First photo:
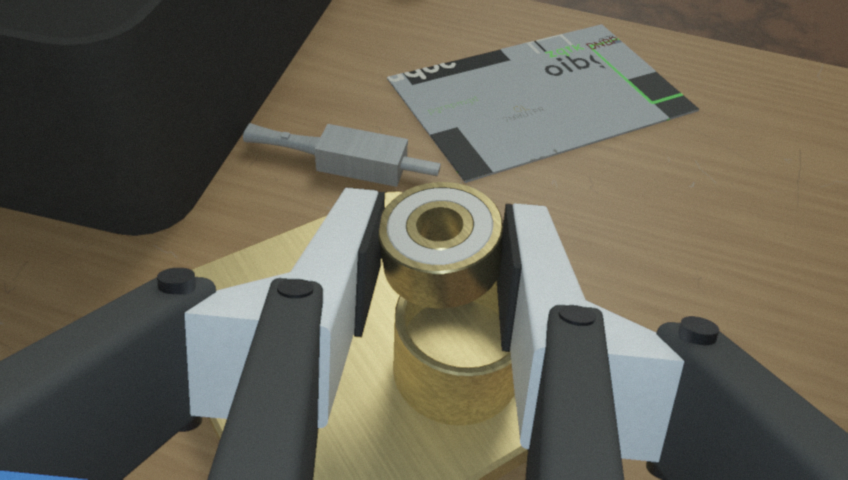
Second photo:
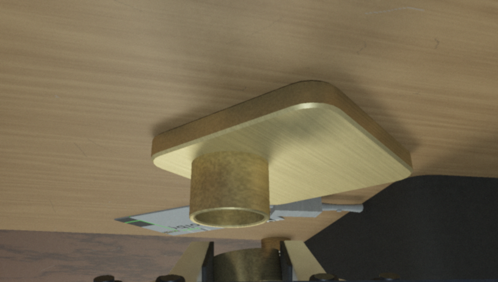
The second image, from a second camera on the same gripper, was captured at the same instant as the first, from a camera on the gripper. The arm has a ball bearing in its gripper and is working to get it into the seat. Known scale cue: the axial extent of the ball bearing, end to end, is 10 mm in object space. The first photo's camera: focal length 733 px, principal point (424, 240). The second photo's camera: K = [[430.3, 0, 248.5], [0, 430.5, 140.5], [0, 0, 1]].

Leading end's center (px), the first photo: (442, 260)
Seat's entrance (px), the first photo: (463, 315)
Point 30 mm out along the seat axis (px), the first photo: (479, 205)
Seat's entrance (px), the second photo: (229, 219)
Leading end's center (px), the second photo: (245, 255)
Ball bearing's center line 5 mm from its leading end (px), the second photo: (247, 270)
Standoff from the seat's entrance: 11.1 mm
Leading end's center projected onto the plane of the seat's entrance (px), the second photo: (245, 221)
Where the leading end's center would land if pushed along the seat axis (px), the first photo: (438, 297)

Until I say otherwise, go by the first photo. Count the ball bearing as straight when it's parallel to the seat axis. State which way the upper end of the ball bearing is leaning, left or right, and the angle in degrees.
Left, 6 degrees

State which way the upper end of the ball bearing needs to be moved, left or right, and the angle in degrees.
Right, 6 degrees

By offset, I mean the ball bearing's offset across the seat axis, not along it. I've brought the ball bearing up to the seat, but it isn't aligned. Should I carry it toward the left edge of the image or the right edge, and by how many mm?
The right edge, 5.3 mm

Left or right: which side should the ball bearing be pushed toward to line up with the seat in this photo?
right

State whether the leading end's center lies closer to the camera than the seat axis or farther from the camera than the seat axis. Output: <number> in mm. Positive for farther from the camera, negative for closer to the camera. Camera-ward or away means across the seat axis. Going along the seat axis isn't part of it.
3.5

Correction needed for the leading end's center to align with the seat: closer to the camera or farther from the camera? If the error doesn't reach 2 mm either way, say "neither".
Closer

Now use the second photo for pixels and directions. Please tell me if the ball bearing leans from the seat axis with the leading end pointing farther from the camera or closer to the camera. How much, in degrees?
Farther, 1°
